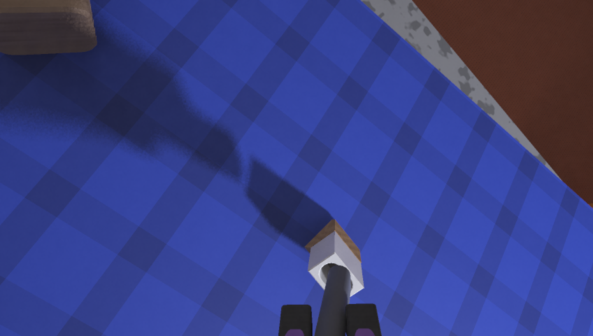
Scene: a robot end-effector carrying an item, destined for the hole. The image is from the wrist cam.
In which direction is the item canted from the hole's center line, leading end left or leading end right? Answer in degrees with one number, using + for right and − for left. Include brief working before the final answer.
Leading end at (339, 281)
20 mm back along its center line: (333, 317)
If it were straight, that would be at (340, 314)
The difference has a component of 6.6 px left
At about 3.31 px/mm, that's 6.6 / 3.31 = 2.0 mm
Its rear end leans asin(2.0 / 20) = 6° that way, so its leading end points right
Answer: 6

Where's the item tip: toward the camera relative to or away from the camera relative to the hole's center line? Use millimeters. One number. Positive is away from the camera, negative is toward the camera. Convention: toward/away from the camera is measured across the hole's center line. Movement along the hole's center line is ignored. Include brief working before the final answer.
Leading end at (339, 281), hole at (335, 279)
Gap along the axis ≈ 9.7 mm
Pushed straight in, it lands at (339, 268)
Its miss has a component of 10.7 px toward the camera
Scale that way ≈ 2.44 px/mm
Offset = 10.7 / 2.44 = 4.4 mm
Answer: -4.4

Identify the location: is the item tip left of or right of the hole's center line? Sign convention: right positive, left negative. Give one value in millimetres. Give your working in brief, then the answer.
Leading end at (339, 281), hole at (335, 279)
Gap along the axis ≈ 9.7 mm
Pushed straight in, it lands at (339, 268)
Its miss has a component of 3.6 px right
Scale that way ≈ 2.67 px/mm
Offset = 3.6 / 2.67 = 1.3 mm
Answer: 1.3

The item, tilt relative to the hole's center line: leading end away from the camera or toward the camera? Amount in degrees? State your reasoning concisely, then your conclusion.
If it were straight, the item would be seen about 29° from end-on
It's seen about 32° from end-on
Its rear end leans 32 - 29 = 3° away from the camera, so its leading end points toward the camera
Answer: toward, 3°

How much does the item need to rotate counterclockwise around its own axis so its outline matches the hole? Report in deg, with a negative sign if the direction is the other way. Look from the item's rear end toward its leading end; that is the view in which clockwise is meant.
36

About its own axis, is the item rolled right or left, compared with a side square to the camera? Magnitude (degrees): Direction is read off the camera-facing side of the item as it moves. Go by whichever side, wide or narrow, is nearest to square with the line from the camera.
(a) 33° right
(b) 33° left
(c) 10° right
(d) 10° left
d
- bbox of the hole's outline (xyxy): [319, 263, 352, 295]
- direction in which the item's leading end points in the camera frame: [0.19, -0.28, 0.94]
